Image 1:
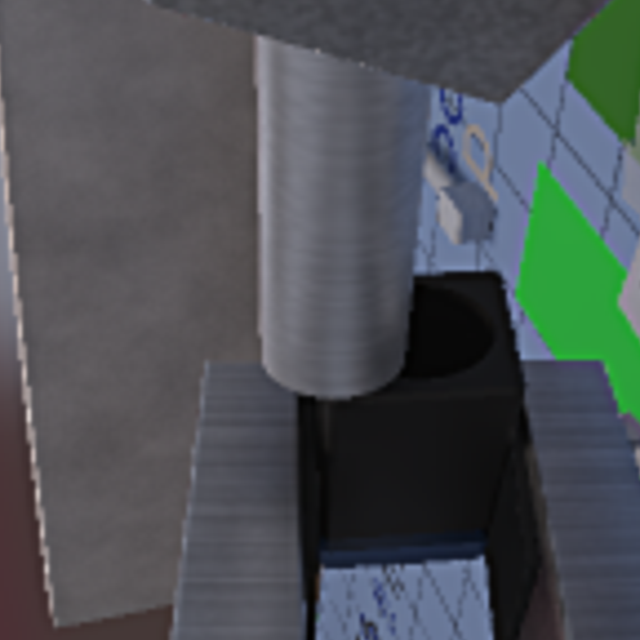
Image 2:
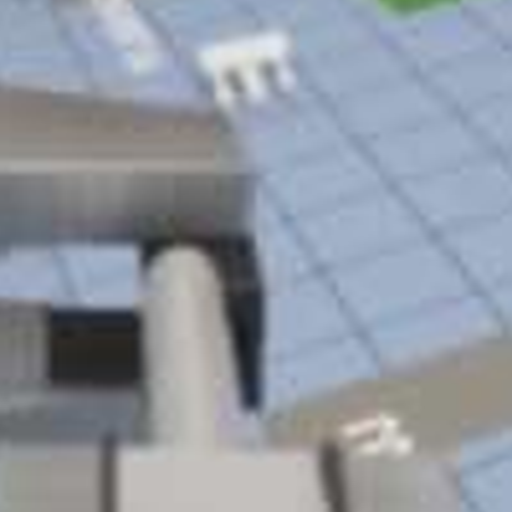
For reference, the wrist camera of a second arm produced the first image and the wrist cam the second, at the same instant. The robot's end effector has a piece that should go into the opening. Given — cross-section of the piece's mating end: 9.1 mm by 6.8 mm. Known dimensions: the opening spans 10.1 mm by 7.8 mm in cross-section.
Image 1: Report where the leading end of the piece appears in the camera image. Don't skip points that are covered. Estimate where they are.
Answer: [333, 359]
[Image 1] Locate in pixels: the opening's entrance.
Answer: [419, 331]
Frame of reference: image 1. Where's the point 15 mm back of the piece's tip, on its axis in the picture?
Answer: [340, 198]
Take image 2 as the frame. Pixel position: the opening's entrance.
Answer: [205, 352]
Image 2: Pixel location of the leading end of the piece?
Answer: [180, 294]
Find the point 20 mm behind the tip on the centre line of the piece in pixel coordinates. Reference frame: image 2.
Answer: [194, 407]
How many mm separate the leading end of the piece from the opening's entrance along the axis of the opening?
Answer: 0.3 mm
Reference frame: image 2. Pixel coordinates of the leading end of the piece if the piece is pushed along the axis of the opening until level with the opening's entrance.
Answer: [180, 292]
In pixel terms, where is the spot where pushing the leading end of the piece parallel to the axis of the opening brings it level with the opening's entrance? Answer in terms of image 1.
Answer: [332, 363]
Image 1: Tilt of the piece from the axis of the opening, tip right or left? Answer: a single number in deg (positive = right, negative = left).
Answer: 1
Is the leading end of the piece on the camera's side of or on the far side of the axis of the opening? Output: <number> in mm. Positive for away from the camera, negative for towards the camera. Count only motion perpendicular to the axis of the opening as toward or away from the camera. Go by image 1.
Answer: -3.3
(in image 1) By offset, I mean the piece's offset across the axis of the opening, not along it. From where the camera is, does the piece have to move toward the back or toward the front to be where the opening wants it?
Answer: back
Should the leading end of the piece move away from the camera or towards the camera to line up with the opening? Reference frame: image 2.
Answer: Away
